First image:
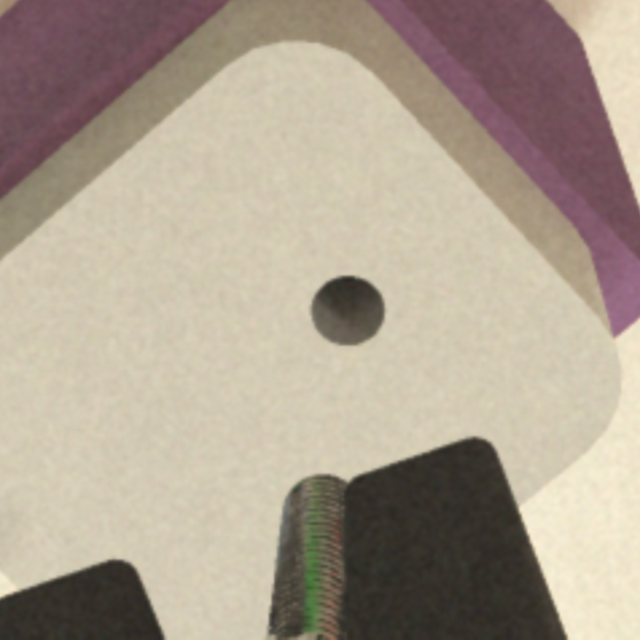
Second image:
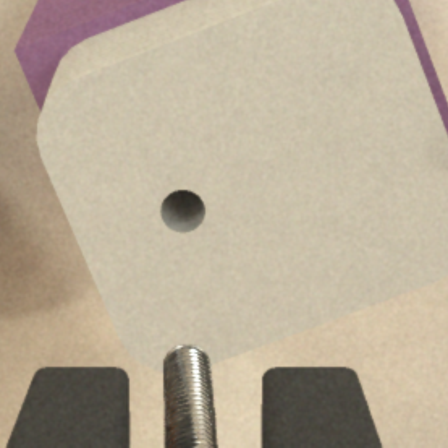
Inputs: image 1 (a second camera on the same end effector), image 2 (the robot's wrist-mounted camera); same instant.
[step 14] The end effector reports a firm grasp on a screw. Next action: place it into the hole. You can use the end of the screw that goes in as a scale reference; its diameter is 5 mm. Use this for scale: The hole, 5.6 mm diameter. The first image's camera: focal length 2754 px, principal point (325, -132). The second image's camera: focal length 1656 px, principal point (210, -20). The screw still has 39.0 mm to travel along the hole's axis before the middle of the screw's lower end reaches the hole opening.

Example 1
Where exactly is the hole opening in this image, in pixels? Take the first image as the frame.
(348, 310)
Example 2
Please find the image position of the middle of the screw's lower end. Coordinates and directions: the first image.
(323, 509)
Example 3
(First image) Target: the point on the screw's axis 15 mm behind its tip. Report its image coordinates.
(312, 623)
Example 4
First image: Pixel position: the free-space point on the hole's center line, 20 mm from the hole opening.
(350, 416)
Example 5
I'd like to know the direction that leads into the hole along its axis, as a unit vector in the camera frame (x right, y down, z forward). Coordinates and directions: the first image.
[0.00, -0.20, 0.98]
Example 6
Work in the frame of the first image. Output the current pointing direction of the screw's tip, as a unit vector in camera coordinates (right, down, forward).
[0.04, -0.20, 0.98]
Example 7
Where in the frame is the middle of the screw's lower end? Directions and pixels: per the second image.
(187, 365)
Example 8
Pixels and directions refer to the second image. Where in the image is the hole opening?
(182, 211)
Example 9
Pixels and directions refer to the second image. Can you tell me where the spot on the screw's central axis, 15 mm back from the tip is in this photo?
(190, 437)
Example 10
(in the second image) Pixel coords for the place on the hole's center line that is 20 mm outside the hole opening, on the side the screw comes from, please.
(180, 271)
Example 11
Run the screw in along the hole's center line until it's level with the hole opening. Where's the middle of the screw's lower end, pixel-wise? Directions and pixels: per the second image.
(191, 230)
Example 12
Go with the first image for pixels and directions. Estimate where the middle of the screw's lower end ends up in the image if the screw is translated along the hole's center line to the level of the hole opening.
(323, 286)
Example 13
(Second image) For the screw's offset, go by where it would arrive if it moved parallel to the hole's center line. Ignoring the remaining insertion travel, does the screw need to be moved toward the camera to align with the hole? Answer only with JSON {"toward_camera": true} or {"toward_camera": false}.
{"toward_camera": true}
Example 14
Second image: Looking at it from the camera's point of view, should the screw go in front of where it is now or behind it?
front
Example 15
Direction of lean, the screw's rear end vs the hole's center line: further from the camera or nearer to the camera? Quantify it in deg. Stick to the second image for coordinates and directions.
Further, 1°
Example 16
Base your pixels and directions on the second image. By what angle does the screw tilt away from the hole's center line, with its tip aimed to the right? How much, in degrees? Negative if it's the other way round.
-2
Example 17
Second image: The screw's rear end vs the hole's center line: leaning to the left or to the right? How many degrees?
Right, 2°
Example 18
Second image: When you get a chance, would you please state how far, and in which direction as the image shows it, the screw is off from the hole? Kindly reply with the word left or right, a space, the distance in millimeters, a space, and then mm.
right 1 mm
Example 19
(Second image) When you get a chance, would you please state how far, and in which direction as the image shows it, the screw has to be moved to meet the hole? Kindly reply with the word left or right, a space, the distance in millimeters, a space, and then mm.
left 1 mm
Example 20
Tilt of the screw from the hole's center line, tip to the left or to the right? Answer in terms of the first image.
Right
